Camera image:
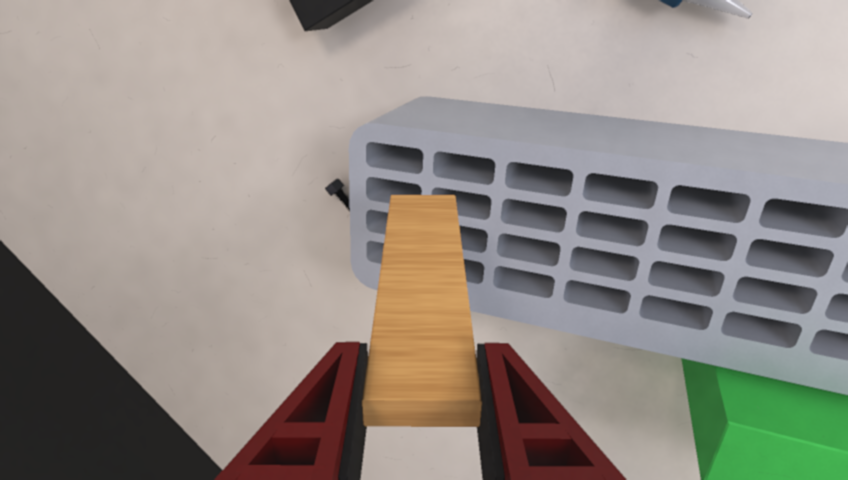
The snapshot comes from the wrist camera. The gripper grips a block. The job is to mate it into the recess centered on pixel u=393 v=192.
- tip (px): x=422, y=204
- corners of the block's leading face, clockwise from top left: x=390, y=194, x=455, y=194, x=454, y=213, x=390, y=213
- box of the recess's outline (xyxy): [366, 175, 422, 209]
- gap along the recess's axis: 40.6 mm
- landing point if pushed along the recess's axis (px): x=457, y=167
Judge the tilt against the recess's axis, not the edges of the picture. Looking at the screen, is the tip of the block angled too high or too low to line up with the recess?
Too high
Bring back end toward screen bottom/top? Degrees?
Toward screen top, 3°
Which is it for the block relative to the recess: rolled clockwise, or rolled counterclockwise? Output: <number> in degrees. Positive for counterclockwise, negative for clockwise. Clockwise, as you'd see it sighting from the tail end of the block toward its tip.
2
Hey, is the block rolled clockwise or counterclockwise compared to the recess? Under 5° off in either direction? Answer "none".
none
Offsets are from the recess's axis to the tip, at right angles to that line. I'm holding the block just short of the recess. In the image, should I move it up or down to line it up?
down
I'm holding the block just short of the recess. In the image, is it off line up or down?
up
